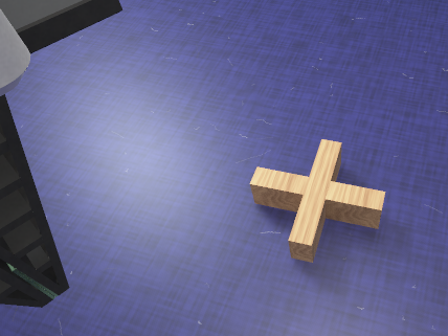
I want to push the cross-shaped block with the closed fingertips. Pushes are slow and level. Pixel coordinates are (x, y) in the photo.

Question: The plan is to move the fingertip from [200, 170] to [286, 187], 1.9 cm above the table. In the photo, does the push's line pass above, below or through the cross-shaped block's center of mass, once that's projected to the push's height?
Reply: Through it

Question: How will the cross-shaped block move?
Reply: It slides along with almost no turn.
